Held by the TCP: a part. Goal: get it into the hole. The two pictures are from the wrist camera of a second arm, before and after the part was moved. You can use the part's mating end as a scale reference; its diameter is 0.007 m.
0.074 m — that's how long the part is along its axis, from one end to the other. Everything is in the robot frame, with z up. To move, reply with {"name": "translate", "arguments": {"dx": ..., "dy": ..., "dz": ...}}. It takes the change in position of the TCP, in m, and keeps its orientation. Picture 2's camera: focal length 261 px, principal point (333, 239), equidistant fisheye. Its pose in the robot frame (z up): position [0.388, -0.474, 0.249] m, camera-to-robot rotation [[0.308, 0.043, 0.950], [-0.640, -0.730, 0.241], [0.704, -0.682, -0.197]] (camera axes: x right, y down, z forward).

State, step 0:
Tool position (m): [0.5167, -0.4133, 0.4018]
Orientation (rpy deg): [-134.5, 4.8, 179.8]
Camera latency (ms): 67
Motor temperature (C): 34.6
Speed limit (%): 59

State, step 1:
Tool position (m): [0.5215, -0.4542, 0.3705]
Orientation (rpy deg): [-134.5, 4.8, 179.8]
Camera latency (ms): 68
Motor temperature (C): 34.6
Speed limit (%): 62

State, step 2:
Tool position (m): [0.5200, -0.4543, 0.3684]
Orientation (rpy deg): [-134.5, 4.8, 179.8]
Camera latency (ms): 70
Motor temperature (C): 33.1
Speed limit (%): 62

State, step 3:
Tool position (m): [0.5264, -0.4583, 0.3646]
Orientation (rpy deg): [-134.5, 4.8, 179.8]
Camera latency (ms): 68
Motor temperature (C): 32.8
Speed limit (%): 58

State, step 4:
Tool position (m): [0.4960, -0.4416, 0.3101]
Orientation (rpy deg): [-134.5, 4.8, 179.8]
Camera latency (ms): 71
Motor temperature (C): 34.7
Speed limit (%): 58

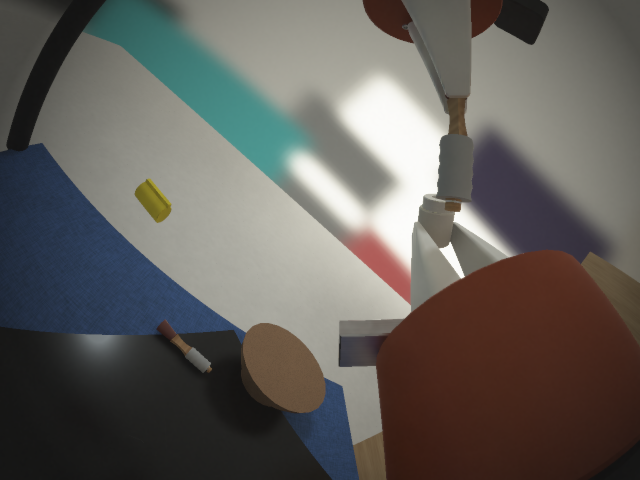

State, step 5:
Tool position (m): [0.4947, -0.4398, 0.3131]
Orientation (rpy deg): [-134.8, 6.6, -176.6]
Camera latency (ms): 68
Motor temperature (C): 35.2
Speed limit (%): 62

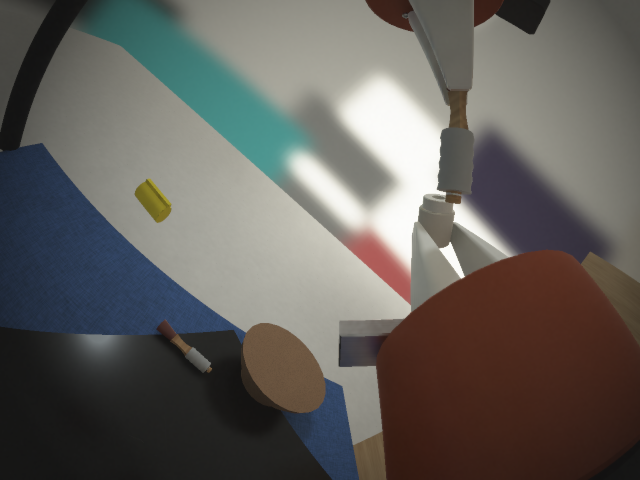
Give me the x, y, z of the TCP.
[0.4947, -0.4398, 0.3131]
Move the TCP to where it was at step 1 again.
{"name": "translate", "arguments": {"dx": 0.0268, "dy": -0.0144, "dz": 0.0574}}
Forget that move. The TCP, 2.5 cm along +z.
{"name": "translate", "arguments": {"dx": 0.0000, "dy": 0.0000, "dz": 0.0250}}
